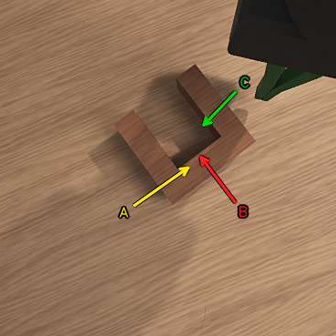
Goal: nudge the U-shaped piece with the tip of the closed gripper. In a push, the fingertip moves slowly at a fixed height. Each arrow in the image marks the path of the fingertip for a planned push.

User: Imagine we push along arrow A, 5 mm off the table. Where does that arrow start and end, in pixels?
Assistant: From [134, 205] to [187, 167]

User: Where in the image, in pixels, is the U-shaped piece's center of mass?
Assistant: [188, 140]

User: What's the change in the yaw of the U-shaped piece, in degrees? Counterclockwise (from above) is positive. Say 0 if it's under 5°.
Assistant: 17
